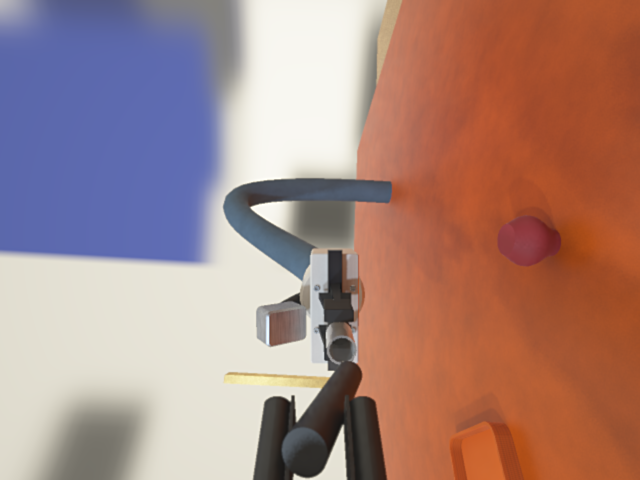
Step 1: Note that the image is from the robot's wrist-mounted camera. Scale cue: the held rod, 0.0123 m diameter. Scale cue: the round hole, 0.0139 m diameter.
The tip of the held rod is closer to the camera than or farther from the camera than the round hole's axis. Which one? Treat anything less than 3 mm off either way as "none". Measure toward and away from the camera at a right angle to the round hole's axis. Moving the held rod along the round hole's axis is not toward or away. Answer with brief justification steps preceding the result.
Tip at (349, 374), round hole at (341, 350)
Gap along the axis ≈ 29.1 mm
Pushed straight in, it lands at (344, 350)
Its miss has a component of 0.8 px farther from the camera
Scale that way ≈ 1.79 px/mm
Offset = 0.8 / 1.79 = 0.4 mm
Answer: none

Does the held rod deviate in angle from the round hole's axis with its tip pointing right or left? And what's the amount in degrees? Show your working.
Tip at (349, 374)
50 mm back along its center line: (324, 418)
If it were straight, that would be at (362, 446)
The difference has a component of 33.0 px left
At about 3.14 px/mm, that's 33.0 / 3.14 = 10.5 mm
Its rear end leans asin(10.5 / 50) = 12° that way, so its tip points right
Answer: 12 deg right

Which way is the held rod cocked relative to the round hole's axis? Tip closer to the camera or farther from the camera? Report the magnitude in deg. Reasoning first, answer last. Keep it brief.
Tip at (349, 374)
50 mm back along its center line: (324, 418)
If it were straight, that would be at (362, 446)
The difference has a component of 30.0 px closer to the camera
At about 3.03 px/mm, that's 30.0 / 3.03 = 9.9 mm
Its rear end leans asin(9.9 / 50) = 11° that way, so its tip points farther from the camera
Answer: 11 deg farther

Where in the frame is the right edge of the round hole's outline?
(354, 347)

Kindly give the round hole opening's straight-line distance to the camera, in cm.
19.6 cm

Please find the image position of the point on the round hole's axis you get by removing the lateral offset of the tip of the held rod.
(345, 374)
